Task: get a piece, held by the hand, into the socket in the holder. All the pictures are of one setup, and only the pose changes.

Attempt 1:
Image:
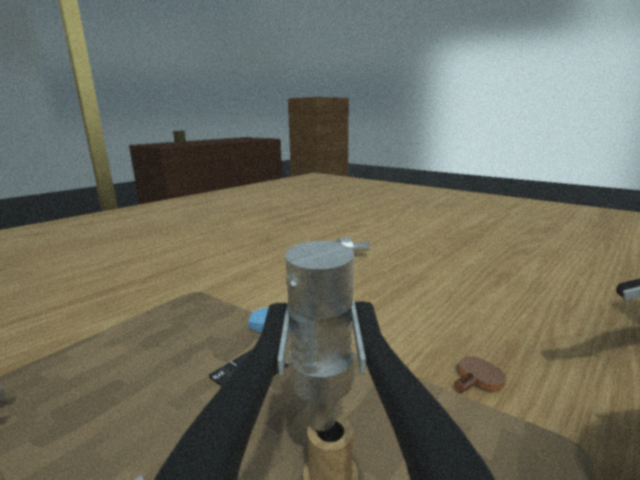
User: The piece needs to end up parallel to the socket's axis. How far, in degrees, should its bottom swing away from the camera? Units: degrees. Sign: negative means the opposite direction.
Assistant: -3.3
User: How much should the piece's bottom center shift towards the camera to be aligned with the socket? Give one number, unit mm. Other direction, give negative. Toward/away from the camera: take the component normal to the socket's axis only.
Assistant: 1.1
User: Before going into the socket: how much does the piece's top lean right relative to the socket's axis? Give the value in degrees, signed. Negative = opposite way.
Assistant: -0.2
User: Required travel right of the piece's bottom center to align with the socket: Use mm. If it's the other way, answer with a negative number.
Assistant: 2.4

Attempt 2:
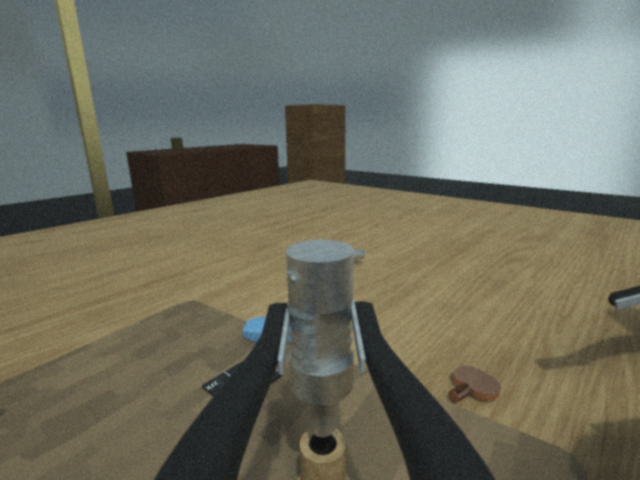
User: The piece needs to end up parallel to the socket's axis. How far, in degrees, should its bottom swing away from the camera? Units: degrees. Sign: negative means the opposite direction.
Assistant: 0.0
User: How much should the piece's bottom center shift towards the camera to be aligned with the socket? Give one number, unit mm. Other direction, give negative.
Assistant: 0.0
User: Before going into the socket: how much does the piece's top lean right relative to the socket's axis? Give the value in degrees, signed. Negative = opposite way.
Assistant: 0.0
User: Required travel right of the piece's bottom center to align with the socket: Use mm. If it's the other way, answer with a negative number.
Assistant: 0.0

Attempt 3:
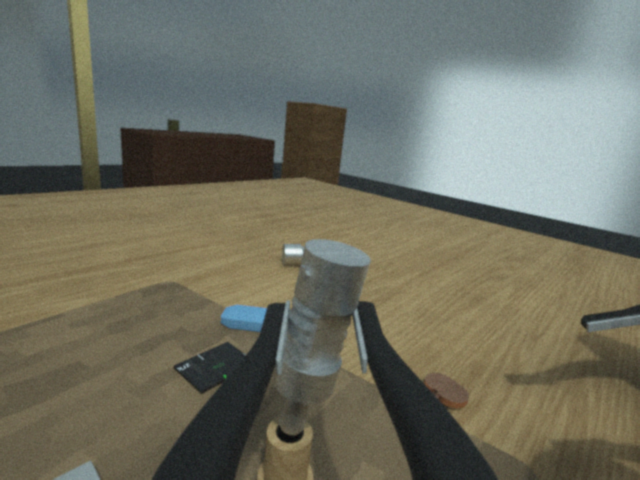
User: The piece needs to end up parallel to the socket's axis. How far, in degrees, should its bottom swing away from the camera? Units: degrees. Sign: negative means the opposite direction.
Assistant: 0.1
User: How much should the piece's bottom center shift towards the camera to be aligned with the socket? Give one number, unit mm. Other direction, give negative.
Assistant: -1.6
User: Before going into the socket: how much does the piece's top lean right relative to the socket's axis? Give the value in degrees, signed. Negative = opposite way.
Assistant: 7.4
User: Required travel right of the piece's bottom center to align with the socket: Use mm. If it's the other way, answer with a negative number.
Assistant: -0.2

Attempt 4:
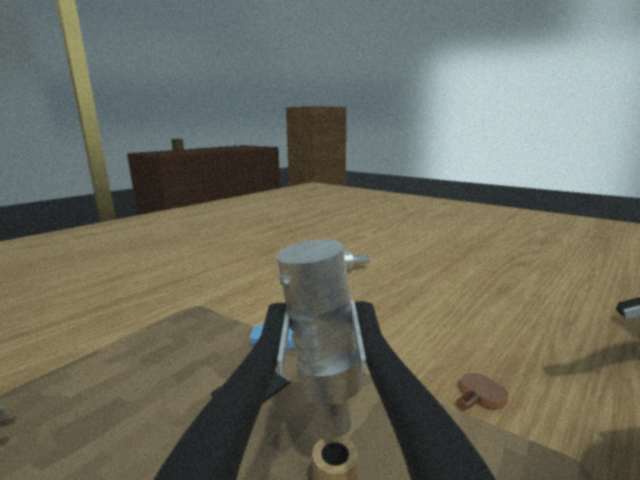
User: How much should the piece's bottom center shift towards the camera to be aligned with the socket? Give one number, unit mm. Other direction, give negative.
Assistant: 0.3
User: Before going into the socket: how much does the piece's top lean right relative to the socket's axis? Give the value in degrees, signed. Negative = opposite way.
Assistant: -7.7
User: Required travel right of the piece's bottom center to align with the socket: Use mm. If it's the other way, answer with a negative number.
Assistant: -1.4

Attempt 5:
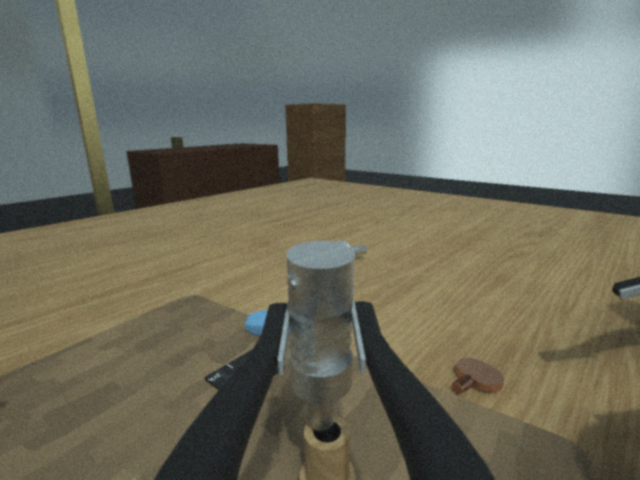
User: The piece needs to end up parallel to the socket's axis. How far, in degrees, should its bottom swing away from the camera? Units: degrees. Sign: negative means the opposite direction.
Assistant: -4.1
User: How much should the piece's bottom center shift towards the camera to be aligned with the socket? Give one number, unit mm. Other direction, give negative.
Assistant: 2.0
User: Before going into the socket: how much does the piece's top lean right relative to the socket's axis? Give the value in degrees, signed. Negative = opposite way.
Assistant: 0.6
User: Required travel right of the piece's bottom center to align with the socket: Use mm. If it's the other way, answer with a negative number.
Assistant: 1.8

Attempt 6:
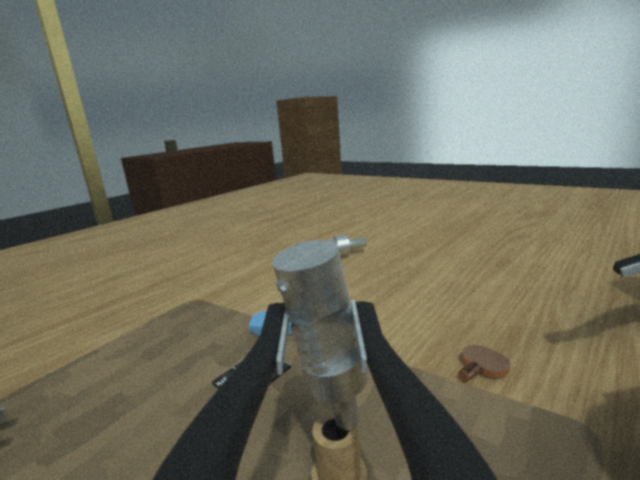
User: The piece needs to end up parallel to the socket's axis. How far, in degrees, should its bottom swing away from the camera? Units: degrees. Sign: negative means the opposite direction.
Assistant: -2.3
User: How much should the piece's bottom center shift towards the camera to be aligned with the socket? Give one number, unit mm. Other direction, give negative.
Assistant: 1.1
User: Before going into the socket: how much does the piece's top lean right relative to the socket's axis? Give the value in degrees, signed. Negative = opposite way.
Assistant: -8.2
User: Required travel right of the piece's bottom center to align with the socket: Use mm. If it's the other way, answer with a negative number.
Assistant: -4.5

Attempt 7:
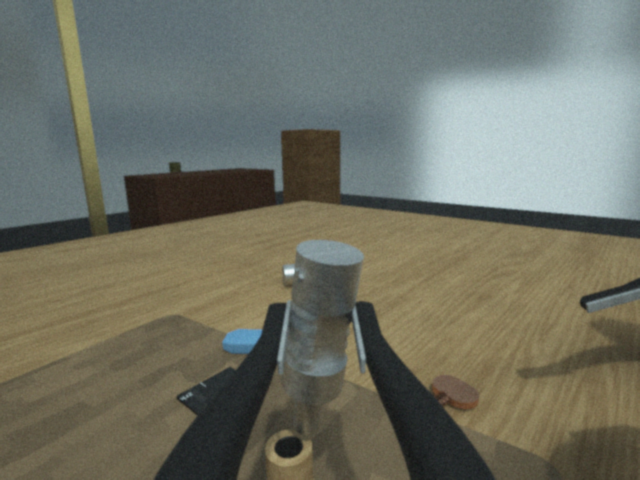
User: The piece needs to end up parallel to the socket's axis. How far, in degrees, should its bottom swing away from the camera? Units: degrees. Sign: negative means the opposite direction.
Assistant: -5.5
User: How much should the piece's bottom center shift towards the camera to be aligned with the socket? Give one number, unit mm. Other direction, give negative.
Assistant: 2.4
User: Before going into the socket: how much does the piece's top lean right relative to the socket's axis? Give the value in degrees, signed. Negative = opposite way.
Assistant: 7.5
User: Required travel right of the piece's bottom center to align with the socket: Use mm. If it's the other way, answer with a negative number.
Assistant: -5.6

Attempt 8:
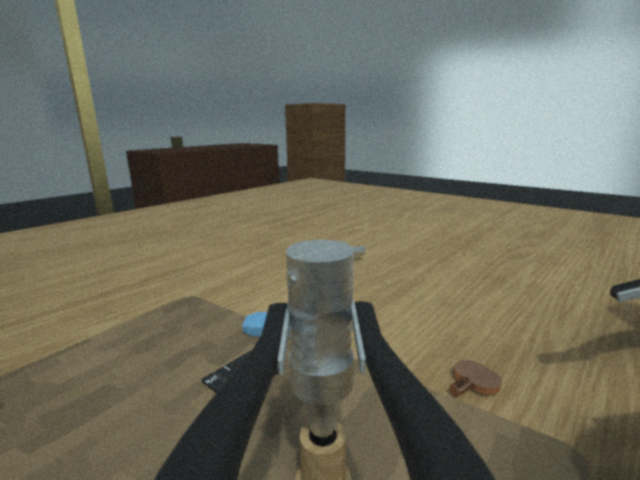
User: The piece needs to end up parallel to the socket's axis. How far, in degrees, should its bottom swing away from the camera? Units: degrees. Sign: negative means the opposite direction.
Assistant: 0.0
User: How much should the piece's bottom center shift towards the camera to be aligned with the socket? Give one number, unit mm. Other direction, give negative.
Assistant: -0.1
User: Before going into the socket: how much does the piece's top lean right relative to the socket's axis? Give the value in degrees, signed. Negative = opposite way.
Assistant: -0.1
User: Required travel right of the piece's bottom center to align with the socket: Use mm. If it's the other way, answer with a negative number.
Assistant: 0.1
